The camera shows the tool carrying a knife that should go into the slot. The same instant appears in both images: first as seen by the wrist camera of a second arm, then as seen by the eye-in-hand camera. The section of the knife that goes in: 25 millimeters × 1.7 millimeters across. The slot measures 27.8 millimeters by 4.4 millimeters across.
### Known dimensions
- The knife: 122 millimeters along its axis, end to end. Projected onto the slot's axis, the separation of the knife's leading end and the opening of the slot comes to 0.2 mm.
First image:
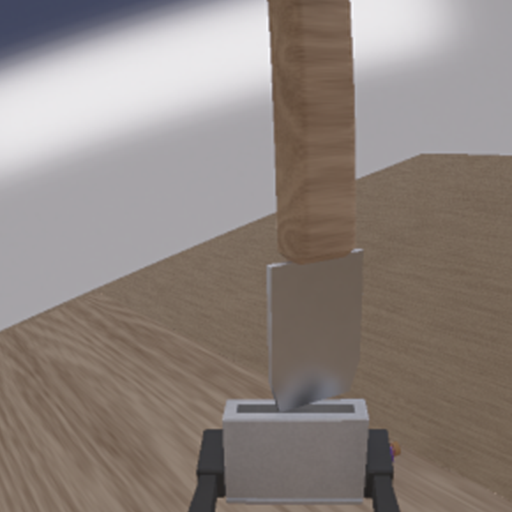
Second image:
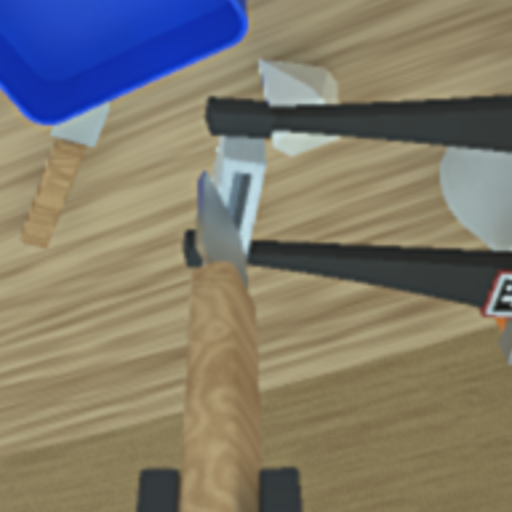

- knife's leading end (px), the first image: (315, 401)
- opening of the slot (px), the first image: (295, 408)
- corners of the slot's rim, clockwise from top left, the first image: (237, 404), (354, 404), (355, 412), (235, 413)
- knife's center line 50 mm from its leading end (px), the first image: (316, 190)
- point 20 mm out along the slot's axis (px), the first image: (295, 328)
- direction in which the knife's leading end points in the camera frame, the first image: [0.06, 0.93, 0.37]
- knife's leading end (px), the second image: (222, 203)
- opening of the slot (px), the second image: (233, 221)
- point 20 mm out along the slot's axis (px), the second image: (234, 268)
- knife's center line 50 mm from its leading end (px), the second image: (223, 333)
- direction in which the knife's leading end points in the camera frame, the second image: [0.14, -0.60, 0.79]
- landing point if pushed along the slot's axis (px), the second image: (222, 203)
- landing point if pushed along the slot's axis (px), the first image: (315, 401)

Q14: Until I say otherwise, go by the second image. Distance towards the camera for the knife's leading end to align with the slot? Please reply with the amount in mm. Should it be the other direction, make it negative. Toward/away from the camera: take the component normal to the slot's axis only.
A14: -5.2

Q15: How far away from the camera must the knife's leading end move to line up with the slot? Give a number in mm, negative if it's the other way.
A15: 5.2

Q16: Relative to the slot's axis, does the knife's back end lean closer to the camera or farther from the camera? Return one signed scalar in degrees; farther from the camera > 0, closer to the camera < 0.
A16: -1

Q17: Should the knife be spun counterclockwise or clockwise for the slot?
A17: Clockwise

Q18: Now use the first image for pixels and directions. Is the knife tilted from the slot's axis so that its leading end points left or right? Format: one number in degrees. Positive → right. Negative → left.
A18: -1

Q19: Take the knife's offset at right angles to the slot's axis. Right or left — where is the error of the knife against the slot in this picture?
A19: Right

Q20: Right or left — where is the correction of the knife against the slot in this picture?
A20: Left
